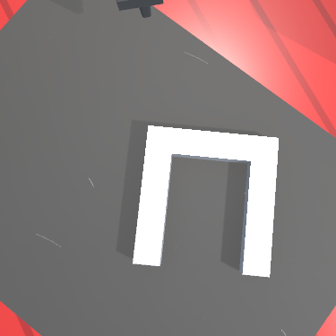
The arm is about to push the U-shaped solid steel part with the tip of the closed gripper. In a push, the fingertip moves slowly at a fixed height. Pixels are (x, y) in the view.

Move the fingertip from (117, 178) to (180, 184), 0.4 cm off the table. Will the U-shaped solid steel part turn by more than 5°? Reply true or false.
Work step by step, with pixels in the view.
In the view, it goes mostly right.
The center of mass is at (207, 187).
The push's line passes through the center of mass.
Pushing right, through the center of mass, slides it with almost no turn.
Answer: false
